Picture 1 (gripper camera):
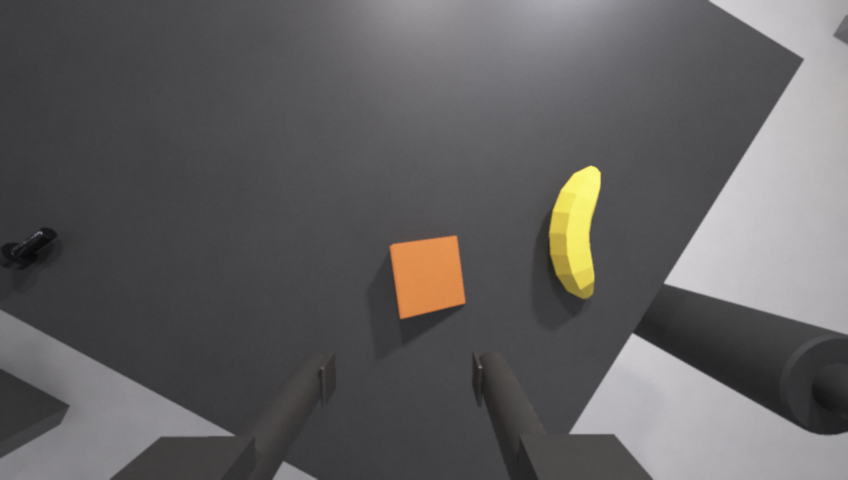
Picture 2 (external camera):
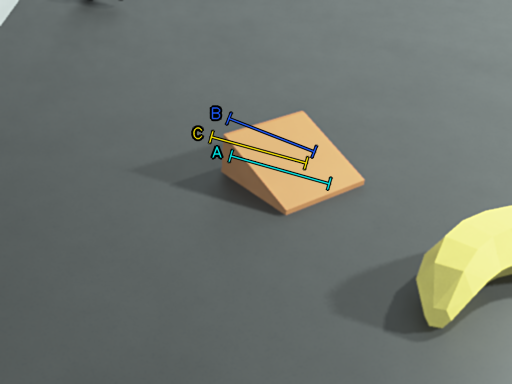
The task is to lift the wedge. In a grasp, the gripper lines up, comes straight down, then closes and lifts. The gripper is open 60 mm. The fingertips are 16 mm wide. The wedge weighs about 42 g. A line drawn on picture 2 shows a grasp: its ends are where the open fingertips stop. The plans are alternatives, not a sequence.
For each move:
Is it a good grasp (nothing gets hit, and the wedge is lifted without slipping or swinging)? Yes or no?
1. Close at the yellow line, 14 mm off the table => No
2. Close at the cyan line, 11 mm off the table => No
